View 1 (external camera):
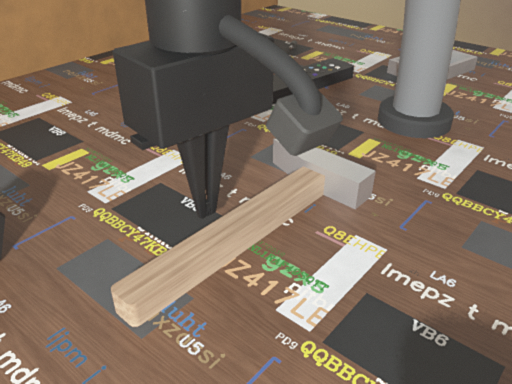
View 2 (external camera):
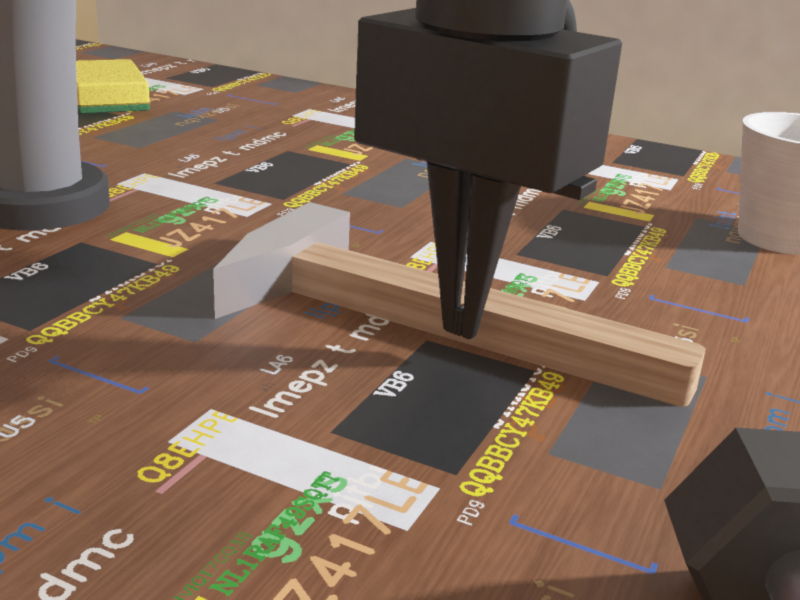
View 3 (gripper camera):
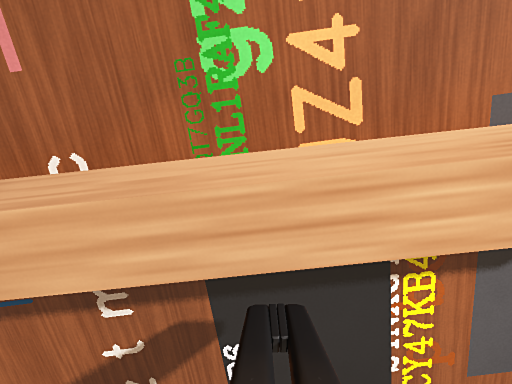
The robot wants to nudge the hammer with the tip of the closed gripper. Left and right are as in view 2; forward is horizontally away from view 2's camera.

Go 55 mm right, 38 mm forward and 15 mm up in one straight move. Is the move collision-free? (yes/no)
no
